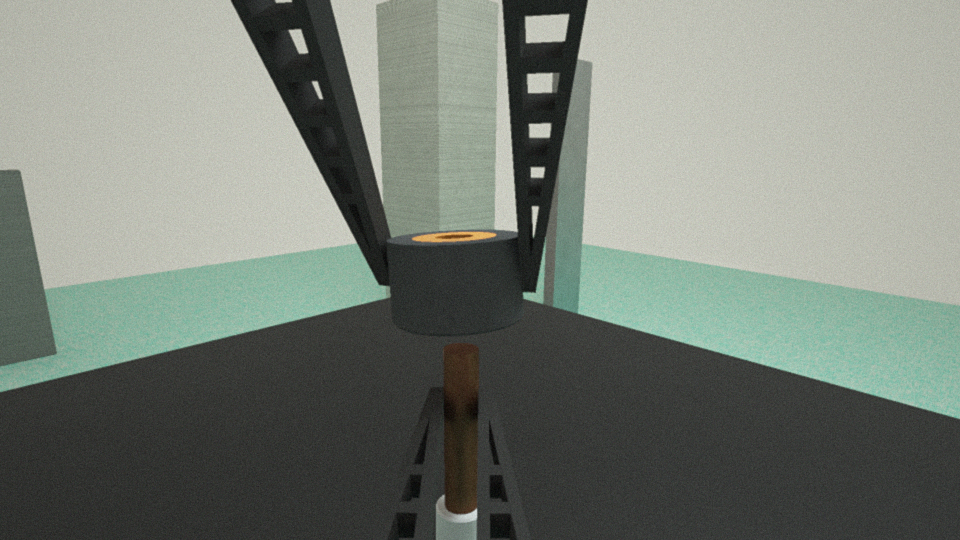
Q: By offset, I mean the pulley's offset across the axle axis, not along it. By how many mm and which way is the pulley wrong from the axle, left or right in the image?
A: 1 mm left
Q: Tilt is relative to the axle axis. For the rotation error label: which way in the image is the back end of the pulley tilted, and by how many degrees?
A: Left, 2.7°
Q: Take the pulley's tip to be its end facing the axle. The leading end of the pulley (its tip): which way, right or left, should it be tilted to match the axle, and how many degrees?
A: Left, 2.7°
